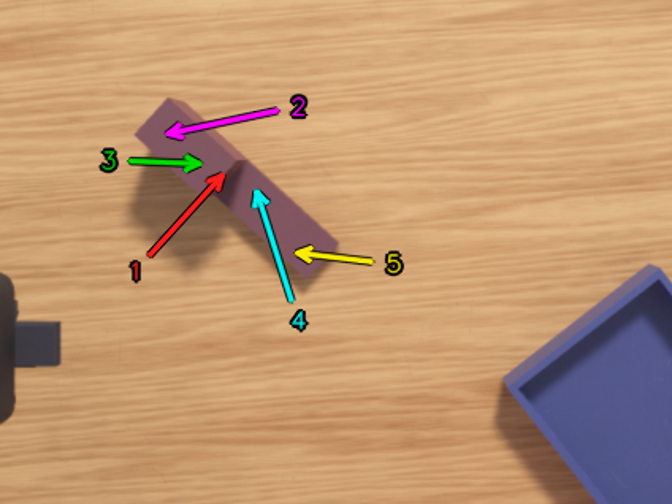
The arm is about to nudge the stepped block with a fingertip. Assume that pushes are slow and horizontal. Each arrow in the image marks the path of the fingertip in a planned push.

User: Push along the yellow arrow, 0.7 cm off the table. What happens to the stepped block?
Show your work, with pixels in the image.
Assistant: The push goes from [371, 261] to [297, 253].
In the image, it goes mostly left.
The center of mass is at [213, 164].
The push's line passes below the center of mass.
Pushing left, below the center of mass, turns it clockwise.
Answer: It slides, and turns clockwise by about 10° (seen from above).
